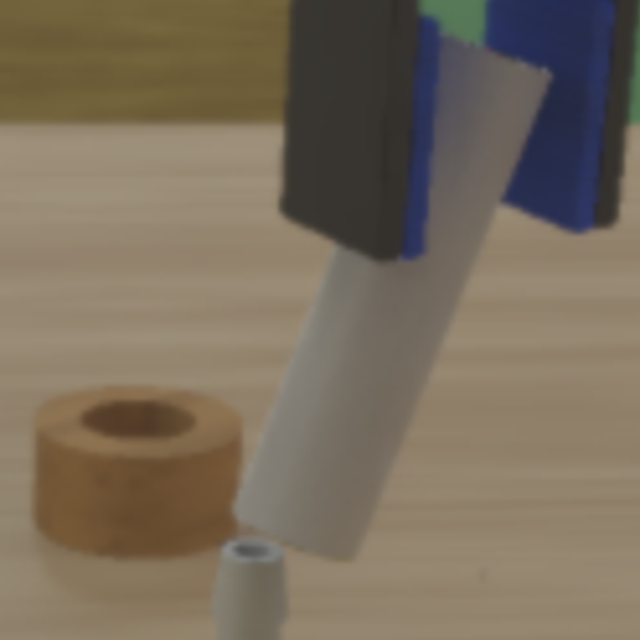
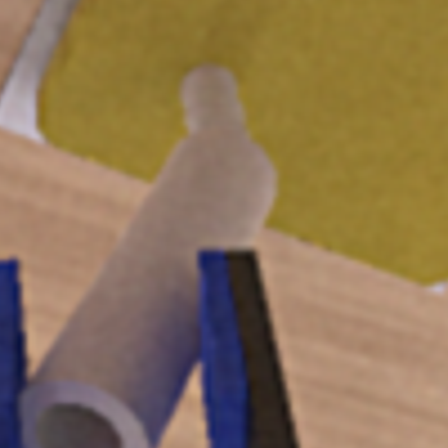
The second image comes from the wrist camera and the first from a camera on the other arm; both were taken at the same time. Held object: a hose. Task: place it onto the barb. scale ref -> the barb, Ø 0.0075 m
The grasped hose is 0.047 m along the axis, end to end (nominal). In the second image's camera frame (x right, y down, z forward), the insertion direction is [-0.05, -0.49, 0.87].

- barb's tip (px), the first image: x=253, y=550
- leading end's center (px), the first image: x=294, y=535
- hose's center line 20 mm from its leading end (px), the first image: x=374, y=331
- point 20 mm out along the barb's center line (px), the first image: x=263, y=345
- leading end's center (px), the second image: x=222, y=176
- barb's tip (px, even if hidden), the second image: x=231, y=198
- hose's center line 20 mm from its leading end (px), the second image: x=171, y=271
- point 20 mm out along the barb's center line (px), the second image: x=251, y=301
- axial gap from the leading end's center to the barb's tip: 3.0 mm
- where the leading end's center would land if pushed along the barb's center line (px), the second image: x=219, y=163
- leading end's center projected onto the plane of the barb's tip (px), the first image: x=292, y=566
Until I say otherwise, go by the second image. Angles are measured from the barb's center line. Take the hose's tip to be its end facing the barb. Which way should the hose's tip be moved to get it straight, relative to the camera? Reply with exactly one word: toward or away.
toward
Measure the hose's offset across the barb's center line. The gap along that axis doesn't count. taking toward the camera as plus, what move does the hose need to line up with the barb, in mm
-5.0 mm
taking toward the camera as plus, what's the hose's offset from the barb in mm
+5.0 mm
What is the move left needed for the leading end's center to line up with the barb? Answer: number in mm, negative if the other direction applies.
-0.4
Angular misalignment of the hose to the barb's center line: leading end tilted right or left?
right
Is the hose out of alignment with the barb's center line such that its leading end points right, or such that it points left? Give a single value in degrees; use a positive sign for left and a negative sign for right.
-20
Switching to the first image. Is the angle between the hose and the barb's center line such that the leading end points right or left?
left
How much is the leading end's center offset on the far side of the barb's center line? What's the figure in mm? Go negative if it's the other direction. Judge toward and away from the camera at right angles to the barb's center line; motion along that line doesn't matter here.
-3.3
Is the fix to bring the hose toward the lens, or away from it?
Away from the lens, 3.3 mm.
